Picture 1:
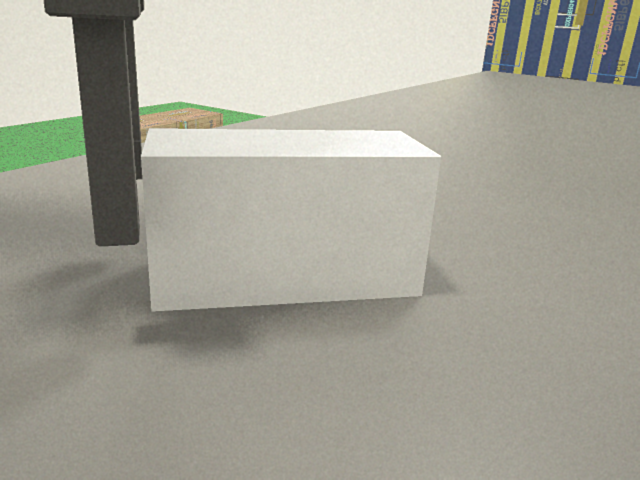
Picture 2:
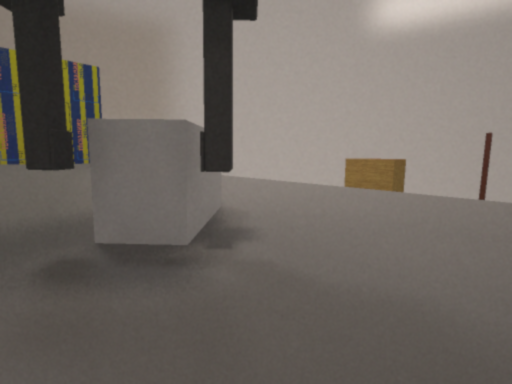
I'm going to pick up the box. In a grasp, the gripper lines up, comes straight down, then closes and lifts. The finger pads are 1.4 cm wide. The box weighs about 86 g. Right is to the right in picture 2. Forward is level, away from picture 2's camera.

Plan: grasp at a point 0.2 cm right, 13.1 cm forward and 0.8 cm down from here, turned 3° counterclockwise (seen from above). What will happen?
A finger catches its edge, and pushes it aside.
